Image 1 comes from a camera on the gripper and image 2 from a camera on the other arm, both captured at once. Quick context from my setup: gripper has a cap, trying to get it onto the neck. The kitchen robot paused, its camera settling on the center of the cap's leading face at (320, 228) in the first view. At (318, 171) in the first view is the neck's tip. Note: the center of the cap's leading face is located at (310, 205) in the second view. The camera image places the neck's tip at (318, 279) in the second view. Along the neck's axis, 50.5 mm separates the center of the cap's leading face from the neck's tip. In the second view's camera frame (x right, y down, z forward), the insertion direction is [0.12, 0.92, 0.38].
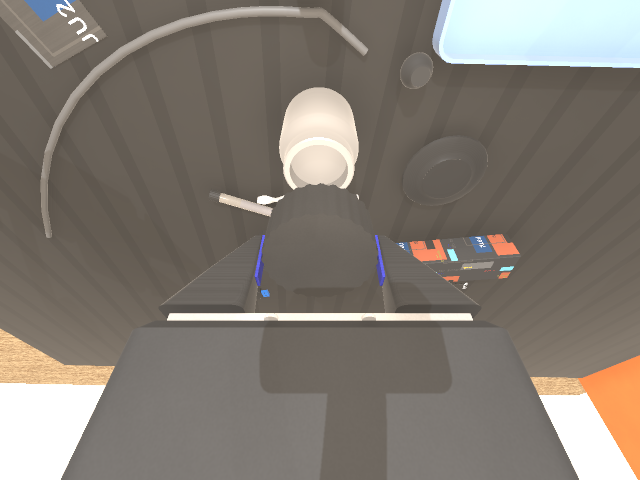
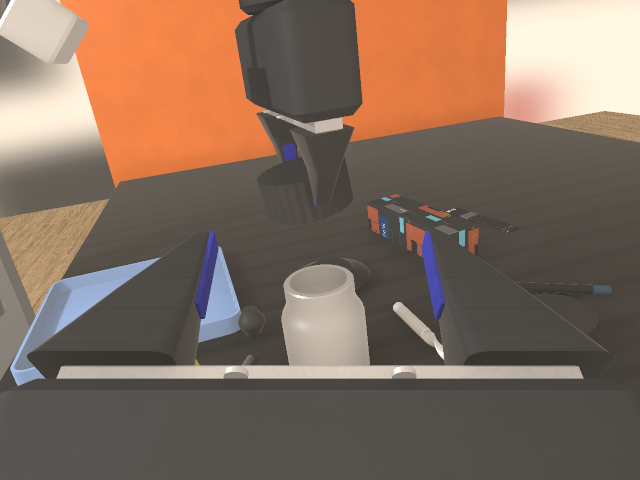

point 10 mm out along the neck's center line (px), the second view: (316, 265)
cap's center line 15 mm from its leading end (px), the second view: (304, 183)
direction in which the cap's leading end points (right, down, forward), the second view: [0.23, 0.88, 0.41]
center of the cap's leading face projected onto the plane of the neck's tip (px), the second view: (320, 278)
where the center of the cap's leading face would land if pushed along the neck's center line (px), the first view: (320, 174)
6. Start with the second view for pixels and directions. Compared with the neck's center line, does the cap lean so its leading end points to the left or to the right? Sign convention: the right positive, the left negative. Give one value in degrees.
6.3
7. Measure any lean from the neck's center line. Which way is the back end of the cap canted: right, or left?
It's canted left.
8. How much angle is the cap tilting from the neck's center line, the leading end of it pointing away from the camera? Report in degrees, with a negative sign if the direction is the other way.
2.0
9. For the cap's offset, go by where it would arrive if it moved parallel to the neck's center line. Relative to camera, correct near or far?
Near
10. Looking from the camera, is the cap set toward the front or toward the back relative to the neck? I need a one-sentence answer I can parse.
It is set toward the back.
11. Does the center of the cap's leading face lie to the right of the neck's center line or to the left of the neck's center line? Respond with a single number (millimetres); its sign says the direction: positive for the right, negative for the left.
1.3
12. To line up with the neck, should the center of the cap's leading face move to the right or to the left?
left
